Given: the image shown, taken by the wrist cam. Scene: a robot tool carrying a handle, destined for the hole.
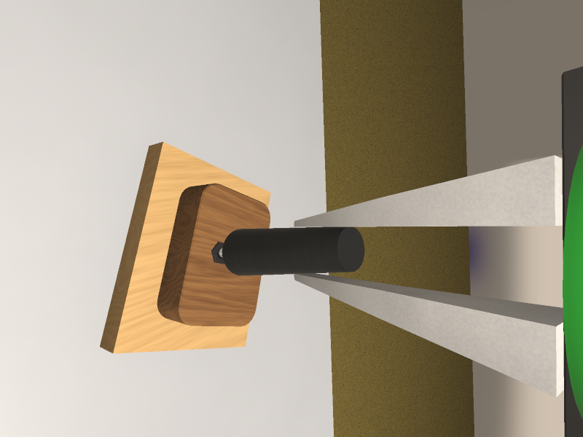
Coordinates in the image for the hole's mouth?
[221, 253]
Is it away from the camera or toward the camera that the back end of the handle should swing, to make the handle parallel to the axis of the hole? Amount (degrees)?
away, 8°
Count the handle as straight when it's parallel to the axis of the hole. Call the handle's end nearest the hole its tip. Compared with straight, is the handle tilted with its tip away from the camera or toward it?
It's tilted with its tip away from the camera.
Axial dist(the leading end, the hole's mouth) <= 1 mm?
yes
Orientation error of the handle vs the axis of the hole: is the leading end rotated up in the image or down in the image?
down
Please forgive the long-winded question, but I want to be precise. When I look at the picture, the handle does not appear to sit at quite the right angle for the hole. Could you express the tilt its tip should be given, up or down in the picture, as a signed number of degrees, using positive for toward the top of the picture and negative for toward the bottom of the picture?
+3°
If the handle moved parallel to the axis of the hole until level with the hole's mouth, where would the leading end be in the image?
[221, 252]
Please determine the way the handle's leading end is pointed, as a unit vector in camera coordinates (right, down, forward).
[-0.70, 0.07, 0.71]
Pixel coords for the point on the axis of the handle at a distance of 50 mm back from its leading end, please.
[276, 251]
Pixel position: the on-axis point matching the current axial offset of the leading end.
[222, 253]
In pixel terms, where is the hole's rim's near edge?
[217, 252]
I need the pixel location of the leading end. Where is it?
[222, 252]
